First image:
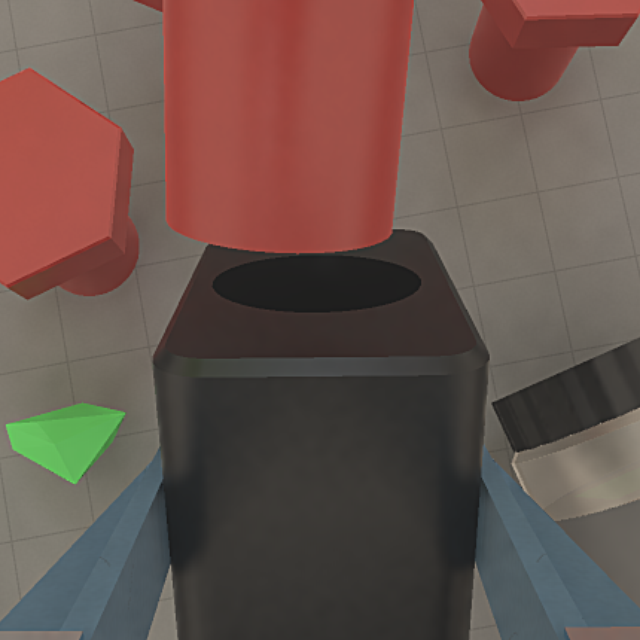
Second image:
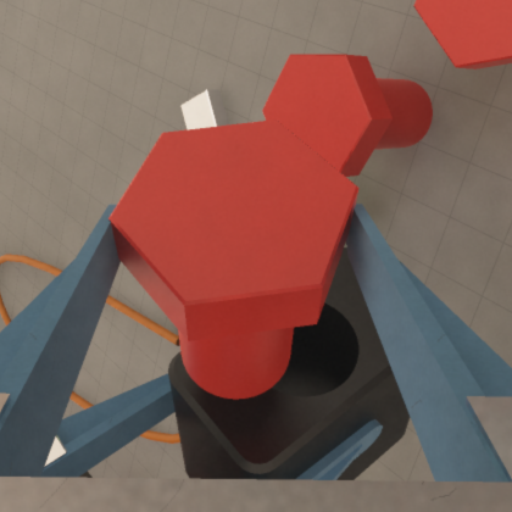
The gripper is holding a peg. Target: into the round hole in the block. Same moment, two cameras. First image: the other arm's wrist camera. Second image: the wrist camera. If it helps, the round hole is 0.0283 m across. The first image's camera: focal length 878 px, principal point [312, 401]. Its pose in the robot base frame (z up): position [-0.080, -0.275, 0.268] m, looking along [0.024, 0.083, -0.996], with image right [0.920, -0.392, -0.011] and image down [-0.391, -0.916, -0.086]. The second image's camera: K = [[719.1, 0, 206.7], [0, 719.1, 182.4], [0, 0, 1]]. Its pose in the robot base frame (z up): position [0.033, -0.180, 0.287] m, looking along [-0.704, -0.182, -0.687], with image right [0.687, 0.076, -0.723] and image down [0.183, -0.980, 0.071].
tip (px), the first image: [280, 222]
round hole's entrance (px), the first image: [316, 280]
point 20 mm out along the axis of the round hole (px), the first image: [315, 127]
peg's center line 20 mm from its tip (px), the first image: [287, 29]
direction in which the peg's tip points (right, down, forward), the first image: [-0.06, 0.90, 0.42]
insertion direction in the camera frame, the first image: [0.01, 0.92, 0.40]
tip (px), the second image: [235, 346]
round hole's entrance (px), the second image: [301, 344]
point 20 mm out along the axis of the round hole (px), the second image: [304, 297]
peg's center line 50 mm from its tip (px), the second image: [235, 213]
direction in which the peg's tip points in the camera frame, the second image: [0.03, 0.65, 0.76]
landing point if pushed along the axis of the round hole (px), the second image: [236, 372]
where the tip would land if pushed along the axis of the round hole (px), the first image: [282, 321]

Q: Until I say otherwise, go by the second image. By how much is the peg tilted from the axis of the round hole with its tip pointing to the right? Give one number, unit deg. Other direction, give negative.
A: -1

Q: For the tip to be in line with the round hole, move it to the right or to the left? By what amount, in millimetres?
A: right, 15.6 mm

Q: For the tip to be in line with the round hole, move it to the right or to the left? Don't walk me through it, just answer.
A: right

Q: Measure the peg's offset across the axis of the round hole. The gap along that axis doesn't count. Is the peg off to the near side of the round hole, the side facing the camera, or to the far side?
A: near

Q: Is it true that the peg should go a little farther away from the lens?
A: Yes

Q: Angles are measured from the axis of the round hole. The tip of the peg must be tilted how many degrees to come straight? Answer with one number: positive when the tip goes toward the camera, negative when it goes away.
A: +4°

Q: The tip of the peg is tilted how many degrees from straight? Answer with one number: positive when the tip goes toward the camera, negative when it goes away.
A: -4°
